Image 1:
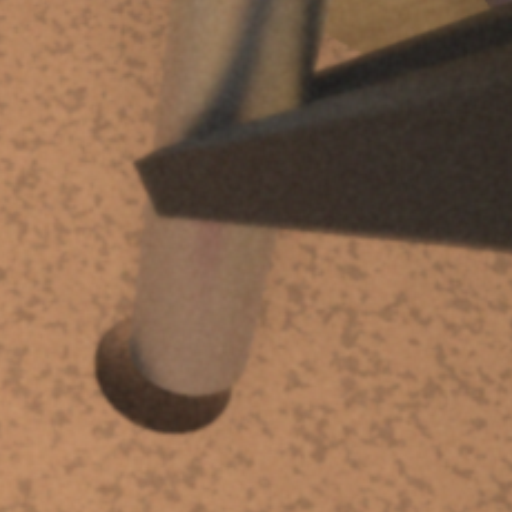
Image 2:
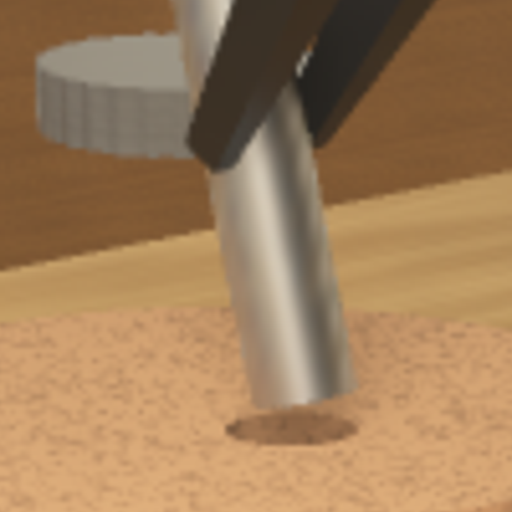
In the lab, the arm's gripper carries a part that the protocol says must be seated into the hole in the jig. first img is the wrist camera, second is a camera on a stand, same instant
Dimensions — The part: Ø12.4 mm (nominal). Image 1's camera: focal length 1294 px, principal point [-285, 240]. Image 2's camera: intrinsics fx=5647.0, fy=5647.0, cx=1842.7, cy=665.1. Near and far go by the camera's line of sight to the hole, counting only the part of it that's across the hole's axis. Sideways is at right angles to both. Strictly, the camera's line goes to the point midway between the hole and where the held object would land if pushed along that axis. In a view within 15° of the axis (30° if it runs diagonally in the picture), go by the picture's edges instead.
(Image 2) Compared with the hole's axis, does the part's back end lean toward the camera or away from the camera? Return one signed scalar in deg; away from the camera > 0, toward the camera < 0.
8.5

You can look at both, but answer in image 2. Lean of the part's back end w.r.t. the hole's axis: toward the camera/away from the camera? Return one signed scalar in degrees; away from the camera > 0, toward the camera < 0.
8.5

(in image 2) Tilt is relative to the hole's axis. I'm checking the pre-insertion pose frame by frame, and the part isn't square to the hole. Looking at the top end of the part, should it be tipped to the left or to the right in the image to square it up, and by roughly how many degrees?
To the right, about 9.6°

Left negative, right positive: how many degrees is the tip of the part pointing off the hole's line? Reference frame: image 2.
9.6°

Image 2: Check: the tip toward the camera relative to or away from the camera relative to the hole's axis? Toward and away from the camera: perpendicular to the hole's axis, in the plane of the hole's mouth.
away

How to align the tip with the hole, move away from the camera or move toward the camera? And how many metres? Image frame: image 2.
0.0017 m toward
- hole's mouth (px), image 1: [162, 372]
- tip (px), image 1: [187, 349]
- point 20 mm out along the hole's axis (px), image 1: [213, 281]
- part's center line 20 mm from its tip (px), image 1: [210, 223]
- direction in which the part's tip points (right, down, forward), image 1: [0.15, 0.68, 0.71]
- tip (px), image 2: [305, 397]
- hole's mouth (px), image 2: [291, 429]
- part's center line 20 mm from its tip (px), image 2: [272, 230]
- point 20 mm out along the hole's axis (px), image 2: [288, 264]
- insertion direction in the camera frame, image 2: [-0.06, 0.95, 0.30]
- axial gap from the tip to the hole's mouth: 0.0034 m
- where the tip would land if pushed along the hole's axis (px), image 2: [305, 425]
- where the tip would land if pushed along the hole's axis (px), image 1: [179, 363]
